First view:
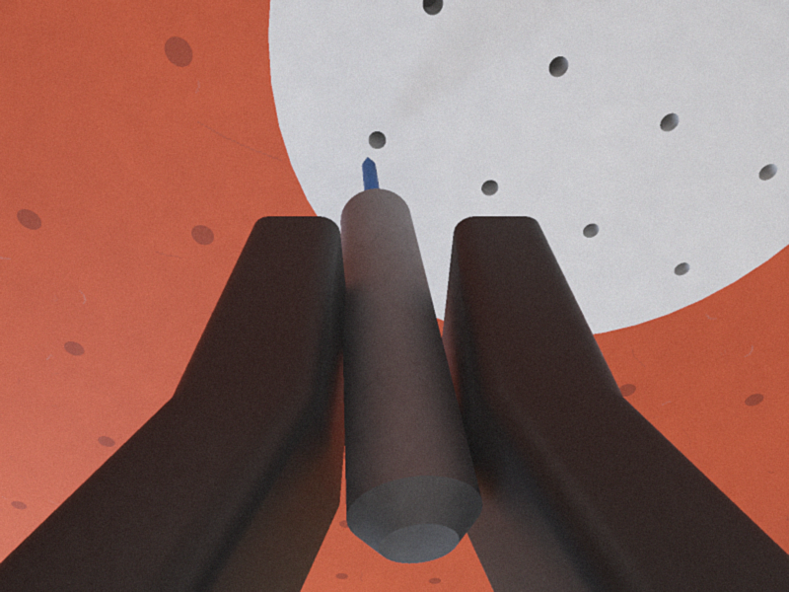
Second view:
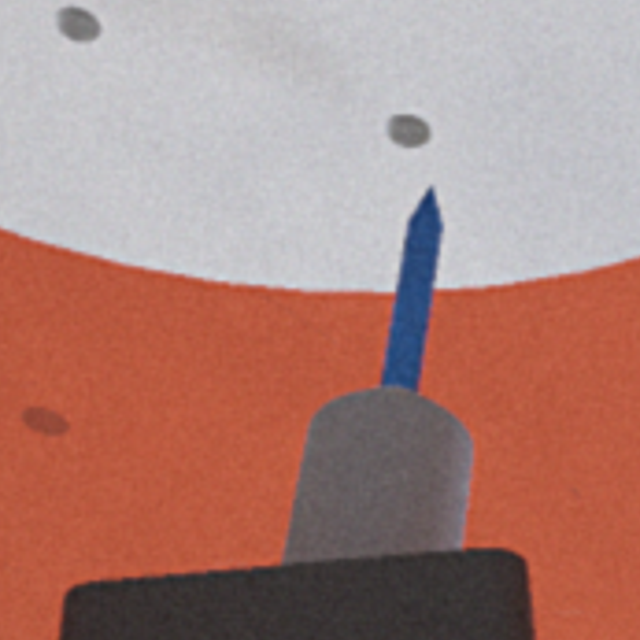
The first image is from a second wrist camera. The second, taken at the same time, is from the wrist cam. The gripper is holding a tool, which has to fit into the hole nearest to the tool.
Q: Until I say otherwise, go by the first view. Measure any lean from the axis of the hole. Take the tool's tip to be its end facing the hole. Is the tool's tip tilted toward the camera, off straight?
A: Yes.
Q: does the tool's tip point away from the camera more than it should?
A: no
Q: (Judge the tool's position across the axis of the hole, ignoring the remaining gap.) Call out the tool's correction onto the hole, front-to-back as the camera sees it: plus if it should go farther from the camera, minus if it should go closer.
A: -2 mm
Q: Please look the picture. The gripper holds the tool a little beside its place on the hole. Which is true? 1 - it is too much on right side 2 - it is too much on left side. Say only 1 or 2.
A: 2
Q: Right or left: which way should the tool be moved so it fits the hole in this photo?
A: right
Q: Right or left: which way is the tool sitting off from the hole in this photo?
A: left
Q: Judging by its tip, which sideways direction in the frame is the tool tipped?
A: Left
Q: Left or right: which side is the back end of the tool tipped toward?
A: Right
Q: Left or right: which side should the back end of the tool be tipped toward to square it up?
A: Left
